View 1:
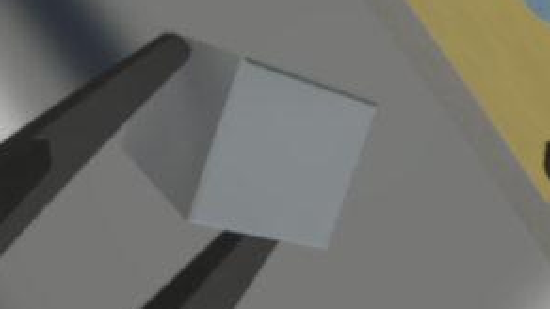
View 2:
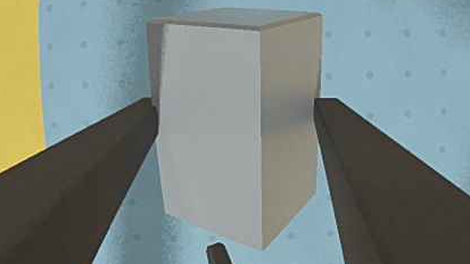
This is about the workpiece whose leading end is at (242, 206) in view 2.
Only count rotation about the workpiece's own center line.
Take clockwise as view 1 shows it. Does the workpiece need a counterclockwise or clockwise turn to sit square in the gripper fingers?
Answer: Clockwise
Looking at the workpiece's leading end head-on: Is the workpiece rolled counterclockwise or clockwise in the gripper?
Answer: Counterclockwise
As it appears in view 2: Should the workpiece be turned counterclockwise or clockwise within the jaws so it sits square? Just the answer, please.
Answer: Counterclockwise
